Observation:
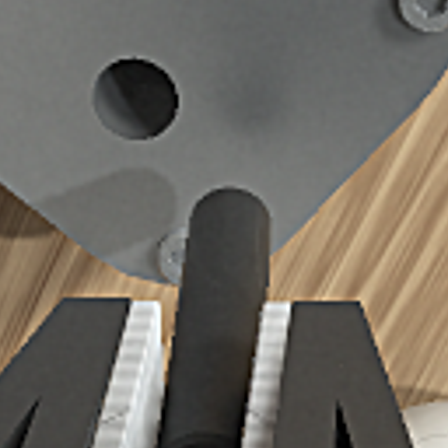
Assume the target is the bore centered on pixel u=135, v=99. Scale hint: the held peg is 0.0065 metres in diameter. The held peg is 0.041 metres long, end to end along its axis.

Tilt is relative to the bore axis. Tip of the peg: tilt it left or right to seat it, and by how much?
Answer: Right by 2°

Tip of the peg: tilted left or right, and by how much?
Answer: Left by 2°

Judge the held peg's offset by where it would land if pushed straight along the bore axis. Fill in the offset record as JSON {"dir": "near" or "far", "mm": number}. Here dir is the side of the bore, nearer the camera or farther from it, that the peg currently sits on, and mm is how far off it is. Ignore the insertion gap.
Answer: {"dir": "far", "mm": 2.9}

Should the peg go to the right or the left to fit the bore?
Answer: It should go to the left.

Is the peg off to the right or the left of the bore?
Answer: It's off to the right.

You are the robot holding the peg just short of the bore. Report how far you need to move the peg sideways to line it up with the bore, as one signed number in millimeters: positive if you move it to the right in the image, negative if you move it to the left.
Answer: -9.8 mm
